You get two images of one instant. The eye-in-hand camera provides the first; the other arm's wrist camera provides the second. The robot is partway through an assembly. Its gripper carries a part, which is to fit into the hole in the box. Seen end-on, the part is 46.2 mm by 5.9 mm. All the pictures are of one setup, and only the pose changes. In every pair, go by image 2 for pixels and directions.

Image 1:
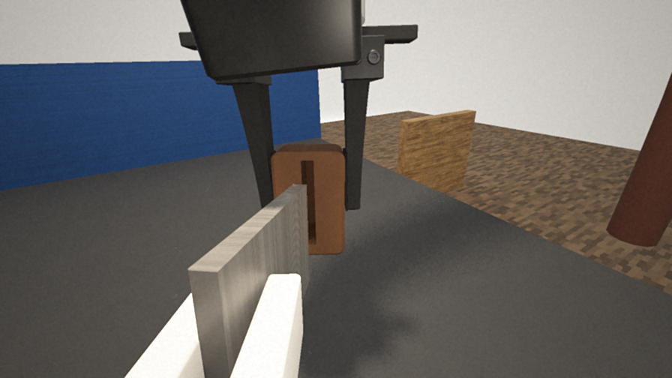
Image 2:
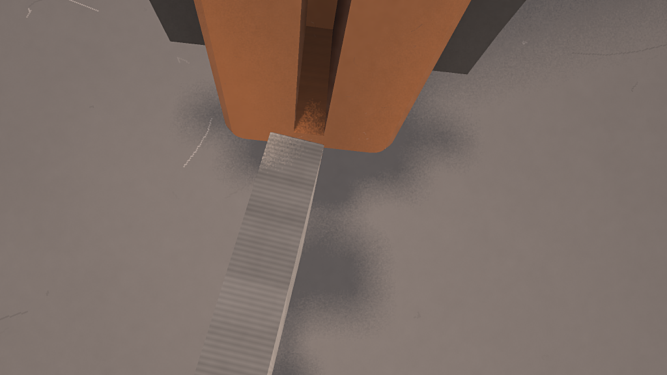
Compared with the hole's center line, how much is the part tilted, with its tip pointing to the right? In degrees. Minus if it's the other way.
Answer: 8

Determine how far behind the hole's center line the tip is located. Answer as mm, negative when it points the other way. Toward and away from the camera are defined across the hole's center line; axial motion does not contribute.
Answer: 5.8

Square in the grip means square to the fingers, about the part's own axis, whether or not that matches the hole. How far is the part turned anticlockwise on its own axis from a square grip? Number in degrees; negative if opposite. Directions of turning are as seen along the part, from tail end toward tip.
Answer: 0

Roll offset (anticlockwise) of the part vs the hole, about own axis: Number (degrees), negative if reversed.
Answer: 0
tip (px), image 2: [291, 211]
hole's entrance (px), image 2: [317, 68]
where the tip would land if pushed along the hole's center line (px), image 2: [304, 87]

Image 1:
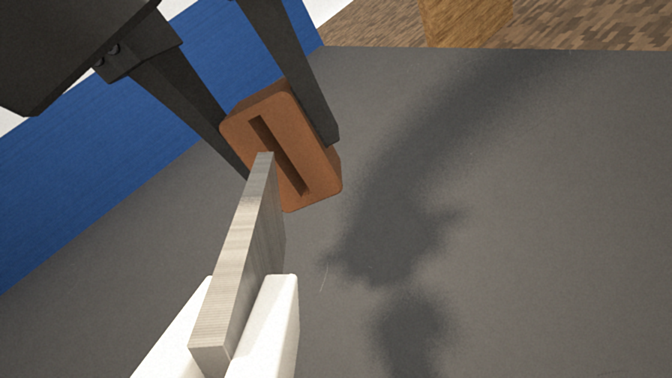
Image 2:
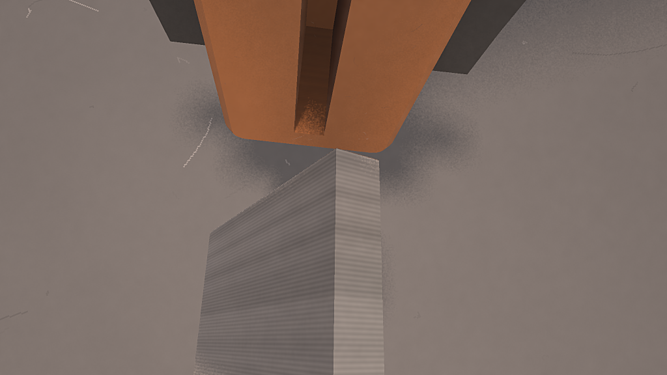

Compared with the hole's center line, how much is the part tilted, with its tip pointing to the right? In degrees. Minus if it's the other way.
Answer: -3

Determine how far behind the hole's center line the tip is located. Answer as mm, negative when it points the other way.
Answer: 5.9

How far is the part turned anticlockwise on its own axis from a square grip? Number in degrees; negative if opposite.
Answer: 0

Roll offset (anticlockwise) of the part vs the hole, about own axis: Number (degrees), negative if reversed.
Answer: -26
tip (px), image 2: [273, 204]
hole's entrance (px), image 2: [317, 68]
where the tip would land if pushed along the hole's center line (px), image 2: [287, 85]

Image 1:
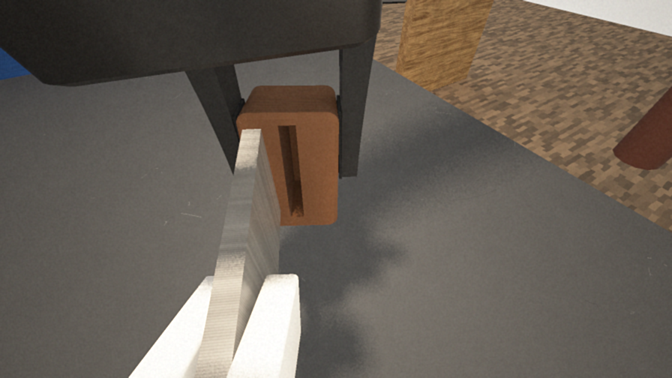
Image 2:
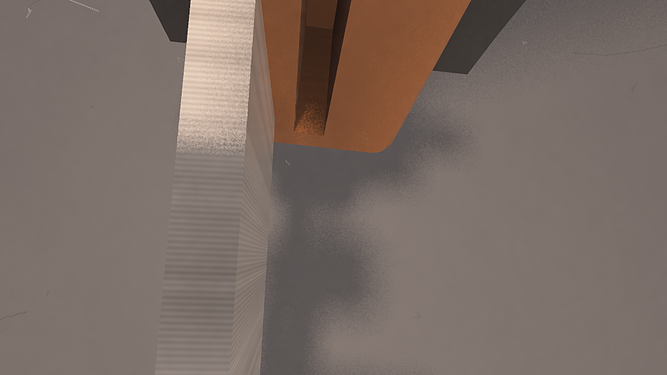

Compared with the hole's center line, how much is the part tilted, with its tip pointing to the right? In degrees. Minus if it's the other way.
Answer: -4

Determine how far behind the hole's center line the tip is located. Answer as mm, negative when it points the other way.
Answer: -3.3

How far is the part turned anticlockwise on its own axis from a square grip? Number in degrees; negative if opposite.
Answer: -1

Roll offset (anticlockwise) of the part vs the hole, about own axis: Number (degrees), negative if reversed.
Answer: 0
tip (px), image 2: [249, 69]
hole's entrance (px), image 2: [317, 68]
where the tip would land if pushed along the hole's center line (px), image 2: [253, 44]

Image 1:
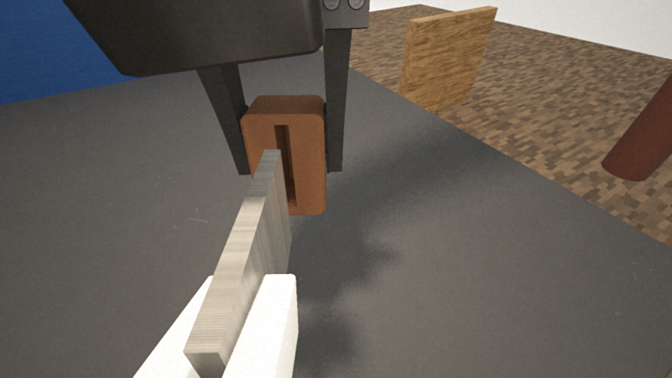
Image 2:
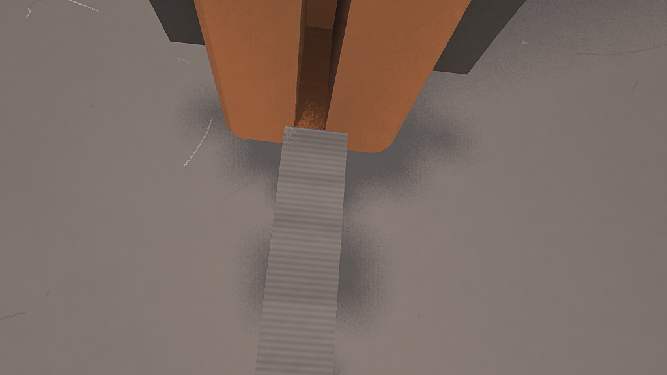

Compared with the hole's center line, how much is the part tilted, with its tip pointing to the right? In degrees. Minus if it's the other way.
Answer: 0

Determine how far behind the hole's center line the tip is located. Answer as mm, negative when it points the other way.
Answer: 0.0

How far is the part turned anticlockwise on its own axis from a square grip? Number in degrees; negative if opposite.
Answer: 0

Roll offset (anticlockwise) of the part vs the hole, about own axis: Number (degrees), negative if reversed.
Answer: 0
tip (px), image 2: [304, 203]
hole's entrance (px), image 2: [317, 68]
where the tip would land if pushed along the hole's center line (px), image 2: [317, 68]

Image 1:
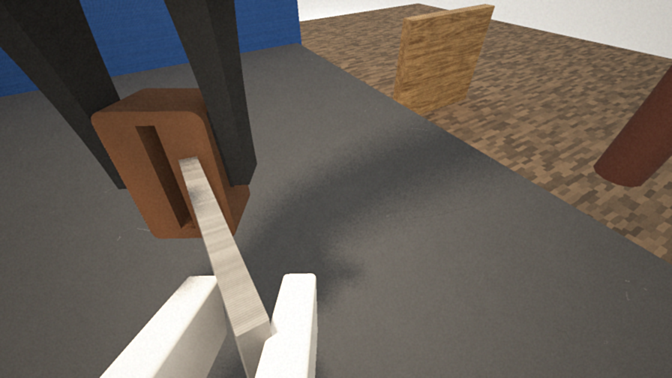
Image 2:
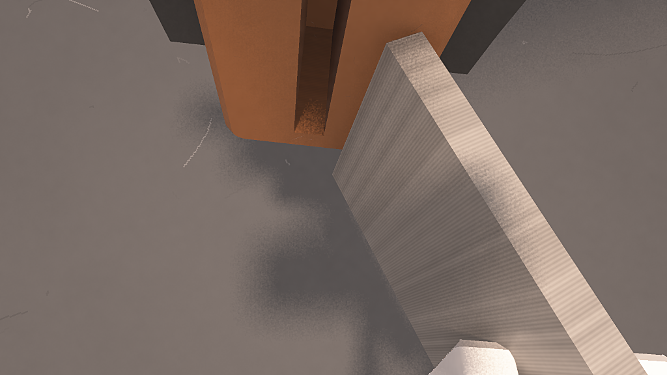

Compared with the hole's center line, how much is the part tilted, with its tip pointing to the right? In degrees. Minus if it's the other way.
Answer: -31

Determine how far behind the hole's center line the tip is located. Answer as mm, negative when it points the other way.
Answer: 12.0

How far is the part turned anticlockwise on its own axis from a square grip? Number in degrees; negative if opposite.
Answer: -3

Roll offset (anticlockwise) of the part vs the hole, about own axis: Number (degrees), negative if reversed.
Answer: -3
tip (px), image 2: [365, 120]
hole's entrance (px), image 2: [317, 68]
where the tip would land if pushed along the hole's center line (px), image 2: [365, 110]
